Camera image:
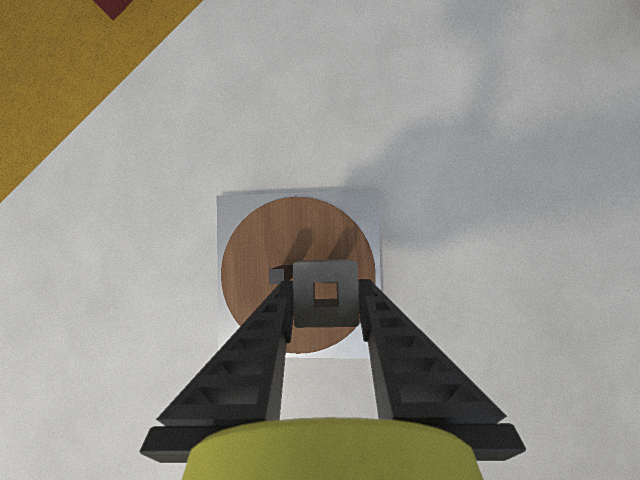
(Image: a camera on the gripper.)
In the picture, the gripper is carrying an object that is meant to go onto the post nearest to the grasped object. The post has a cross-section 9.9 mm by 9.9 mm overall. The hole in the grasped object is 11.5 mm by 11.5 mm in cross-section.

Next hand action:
Tilt the object's tail end 3° left, pivoting on its leading end. Move the object 1 mm right and 3 mm up in the image. Then guide it straight on.
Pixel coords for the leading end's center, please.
(325, 287)
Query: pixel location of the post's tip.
(329, 275)
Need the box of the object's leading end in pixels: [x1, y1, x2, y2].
[297, 259, 354, 316]
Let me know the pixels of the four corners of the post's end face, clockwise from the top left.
(321, 268), (336, 268), (337, 283), (321, 283)
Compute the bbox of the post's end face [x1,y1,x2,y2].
[321, 268, 337, 283]
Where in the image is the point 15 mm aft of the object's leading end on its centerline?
(325, 293)
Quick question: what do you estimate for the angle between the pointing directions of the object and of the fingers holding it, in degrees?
40°
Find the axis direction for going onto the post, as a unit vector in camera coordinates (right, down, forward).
[0.08, 0.03, 1.00]
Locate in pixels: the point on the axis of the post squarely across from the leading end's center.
(327, 282)
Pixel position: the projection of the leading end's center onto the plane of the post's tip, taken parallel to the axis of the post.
(328, 280)
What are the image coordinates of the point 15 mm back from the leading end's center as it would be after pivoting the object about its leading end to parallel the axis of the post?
(323, 293)
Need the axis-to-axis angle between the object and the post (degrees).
3°
